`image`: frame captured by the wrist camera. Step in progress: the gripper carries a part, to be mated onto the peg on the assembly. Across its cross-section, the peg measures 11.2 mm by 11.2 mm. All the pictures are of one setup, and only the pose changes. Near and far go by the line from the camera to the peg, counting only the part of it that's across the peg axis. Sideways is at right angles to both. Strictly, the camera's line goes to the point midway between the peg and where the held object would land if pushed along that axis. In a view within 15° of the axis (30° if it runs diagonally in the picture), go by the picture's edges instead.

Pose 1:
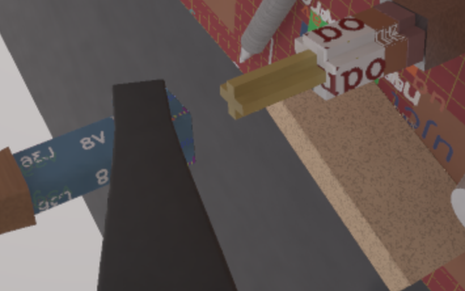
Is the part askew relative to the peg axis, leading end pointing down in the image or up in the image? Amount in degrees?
0°
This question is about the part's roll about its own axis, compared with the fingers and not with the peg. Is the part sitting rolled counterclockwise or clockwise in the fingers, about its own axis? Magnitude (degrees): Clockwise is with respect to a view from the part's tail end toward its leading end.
0°
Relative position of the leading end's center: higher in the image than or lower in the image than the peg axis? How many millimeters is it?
0.0 mm
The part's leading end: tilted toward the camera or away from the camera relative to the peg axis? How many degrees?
0°
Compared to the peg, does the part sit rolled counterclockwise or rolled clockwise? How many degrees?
0°

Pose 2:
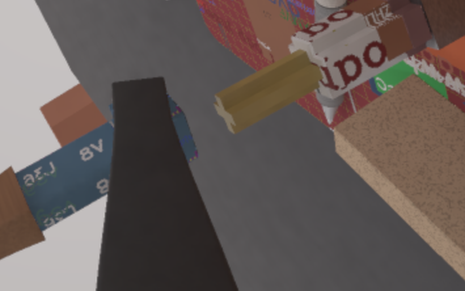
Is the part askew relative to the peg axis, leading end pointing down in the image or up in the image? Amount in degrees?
1° up
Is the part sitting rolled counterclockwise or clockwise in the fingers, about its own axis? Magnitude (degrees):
1° clockwise
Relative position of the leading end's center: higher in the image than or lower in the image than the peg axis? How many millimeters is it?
5.1 mm higher
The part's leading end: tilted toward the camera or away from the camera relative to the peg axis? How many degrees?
1° toward
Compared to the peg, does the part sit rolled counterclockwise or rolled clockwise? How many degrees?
19° clockwise

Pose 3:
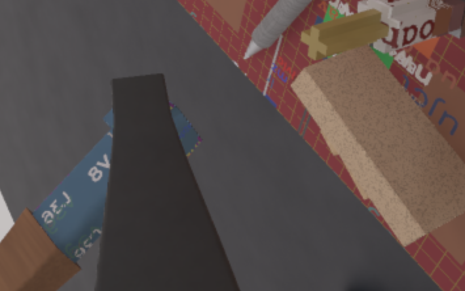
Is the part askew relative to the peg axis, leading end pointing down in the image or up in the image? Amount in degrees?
29° up
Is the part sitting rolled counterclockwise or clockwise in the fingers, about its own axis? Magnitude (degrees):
0°
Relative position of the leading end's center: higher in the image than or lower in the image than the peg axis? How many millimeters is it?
6.2 mm lower
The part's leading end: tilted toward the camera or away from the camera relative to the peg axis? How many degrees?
19° toward
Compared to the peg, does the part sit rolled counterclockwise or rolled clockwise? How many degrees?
0°

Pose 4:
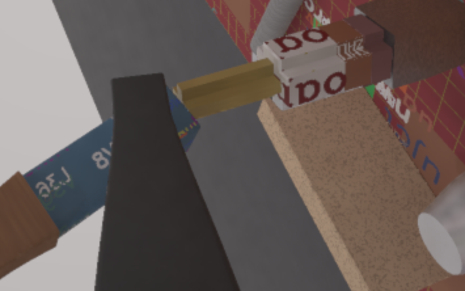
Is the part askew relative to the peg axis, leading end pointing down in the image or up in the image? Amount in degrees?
16° up
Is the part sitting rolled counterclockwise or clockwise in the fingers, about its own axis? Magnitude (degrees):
29° clockwise
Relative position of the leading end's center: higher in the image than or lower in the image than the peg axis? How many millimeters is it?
2.5 mm lower
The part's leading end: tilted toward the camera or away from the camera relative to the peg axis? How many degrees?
13° away
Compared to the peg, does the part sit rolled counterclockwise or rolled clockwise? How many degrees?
30° clockwise

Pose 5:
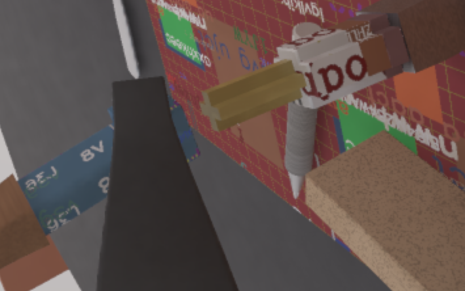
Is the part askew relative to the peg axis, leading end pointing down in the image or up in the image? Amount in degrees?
9° up
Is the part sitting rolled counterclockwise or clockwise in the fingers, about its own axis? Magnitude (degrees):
8° counterclockwise
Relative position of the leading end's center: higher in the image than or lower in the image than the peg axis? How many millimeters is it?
1.8 mm higher
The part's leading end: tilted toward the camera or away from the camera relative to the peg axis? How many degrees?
6° toward
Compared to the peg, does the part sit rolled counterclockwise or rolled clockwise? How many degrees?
17° clockwise
